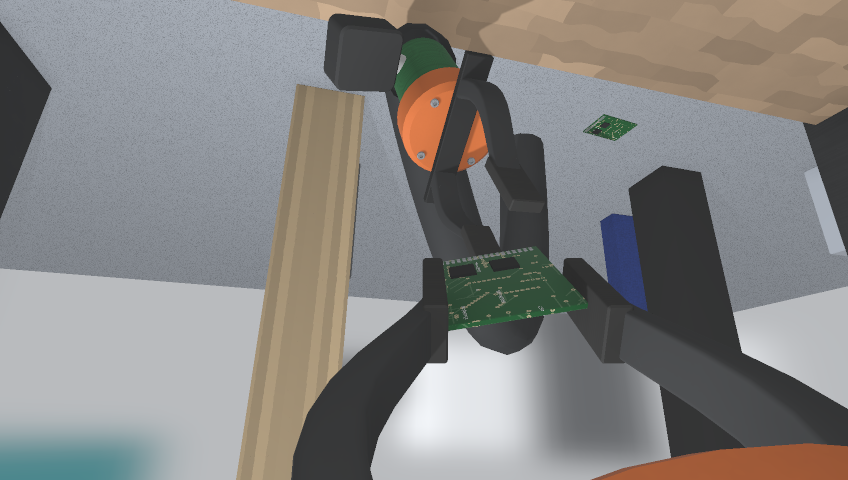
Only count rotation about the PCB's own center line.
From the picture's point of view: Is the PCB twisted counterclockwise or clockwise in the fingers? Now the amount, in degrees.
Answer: 9 degrees counterclockwise

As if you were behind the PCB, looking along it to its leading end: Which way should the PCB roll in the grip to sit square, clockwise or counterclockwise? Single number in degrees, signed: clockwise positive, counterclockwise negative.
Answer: 9
